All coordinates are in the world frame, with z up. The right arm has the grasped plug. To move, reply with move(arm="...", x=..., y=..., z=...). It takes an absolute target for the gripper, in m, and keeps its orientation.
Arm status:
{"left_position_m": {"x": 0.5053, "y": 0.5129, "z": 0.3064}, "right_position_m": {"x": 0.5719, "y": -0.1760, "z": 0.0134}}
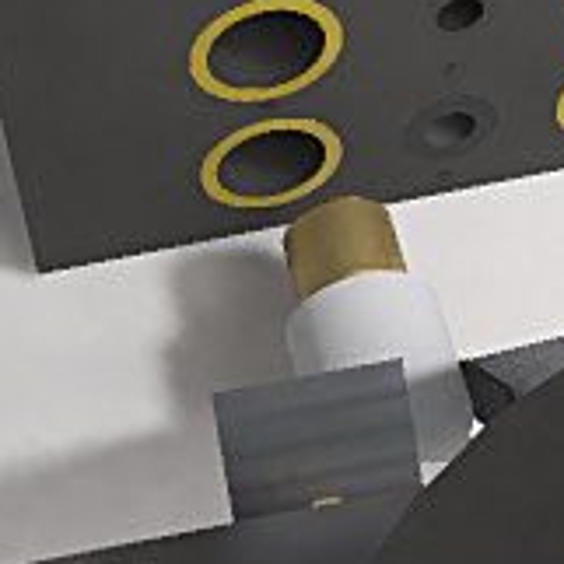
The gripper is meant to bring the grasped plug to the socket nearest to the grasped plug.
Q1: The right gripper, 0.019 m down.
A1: move(arm="right", x=0.5719, y=-0.1760, z=-0.0056)
